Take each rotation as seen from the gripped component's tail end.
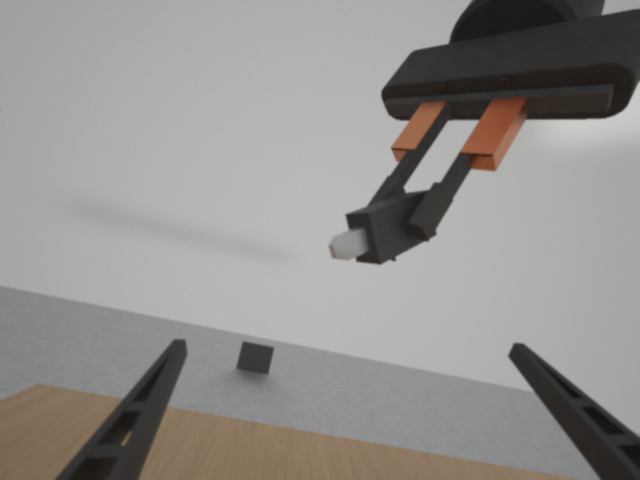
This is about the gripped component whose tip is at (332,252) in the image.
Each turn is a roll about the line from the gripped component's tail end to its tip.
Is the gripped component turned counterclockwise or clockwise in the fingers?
clockwise
